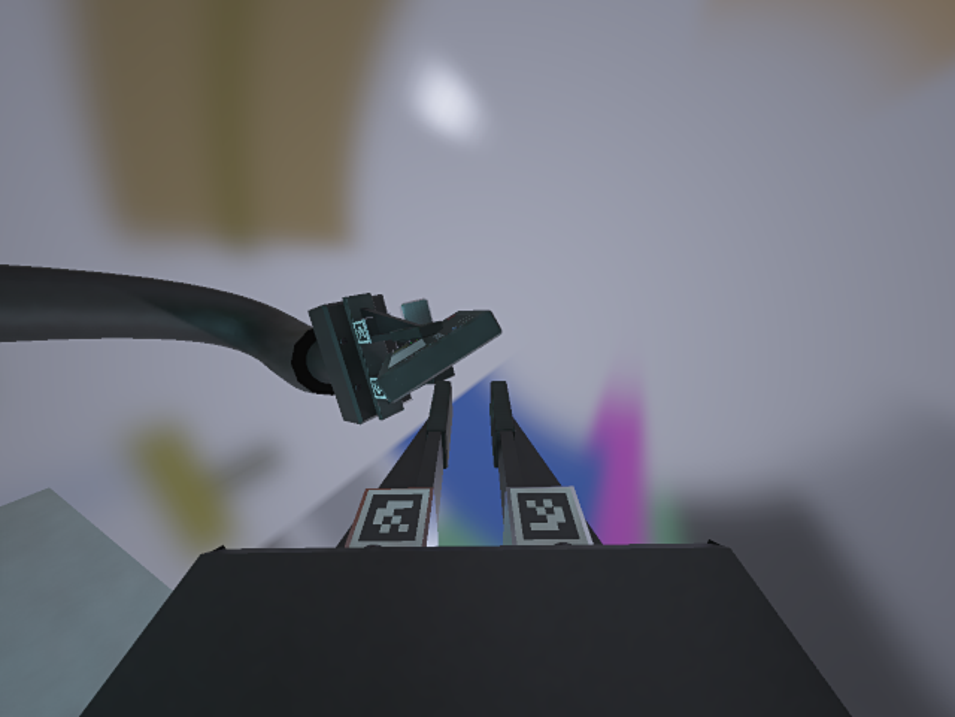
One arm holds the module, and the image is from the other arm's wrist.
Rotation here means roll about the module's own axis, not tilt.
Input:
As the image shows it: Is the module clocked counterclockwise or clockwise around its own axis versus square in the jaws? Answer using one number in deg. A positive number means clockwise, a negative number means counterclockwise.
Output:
-18
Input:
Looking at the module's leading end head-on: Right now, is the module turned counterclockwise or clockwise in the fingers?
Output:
counterclockwise
